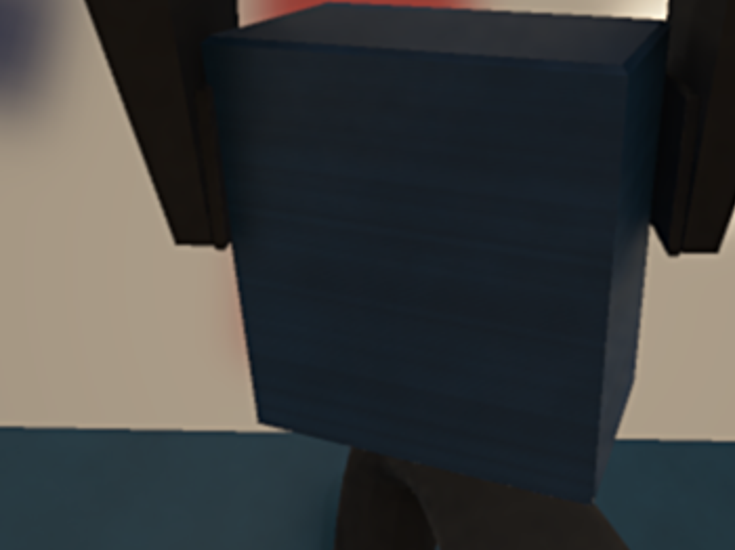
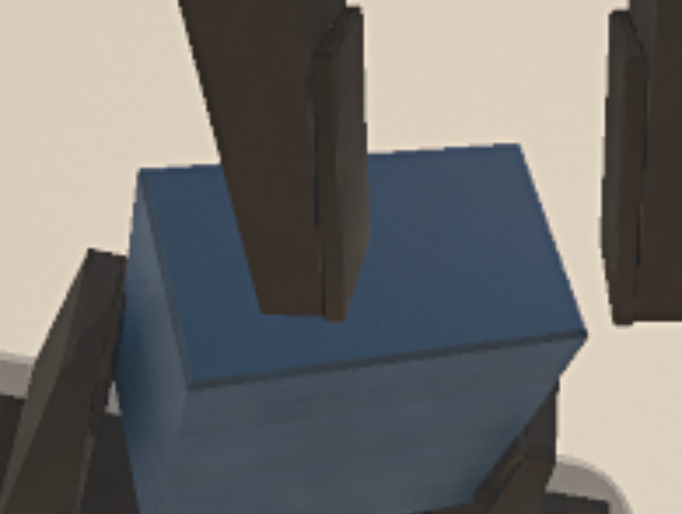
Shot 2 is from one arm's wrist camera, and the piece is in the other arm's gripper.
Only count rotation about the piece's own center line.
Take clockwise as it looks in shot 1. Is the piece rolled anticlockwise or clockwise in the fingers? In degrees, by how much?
clockwise, 20°
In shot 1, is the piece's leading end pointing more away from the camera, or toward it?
away
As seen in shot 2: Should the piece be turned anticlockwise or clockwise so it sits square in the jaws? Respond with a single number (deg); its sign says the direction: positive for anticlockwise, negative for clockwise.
-20
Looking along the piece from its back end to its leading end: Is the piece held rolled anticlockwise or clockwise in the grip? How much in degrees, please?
clockwise, 20°
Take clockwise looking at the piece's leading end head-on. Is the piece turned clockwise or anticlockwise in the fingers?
anticlockwise
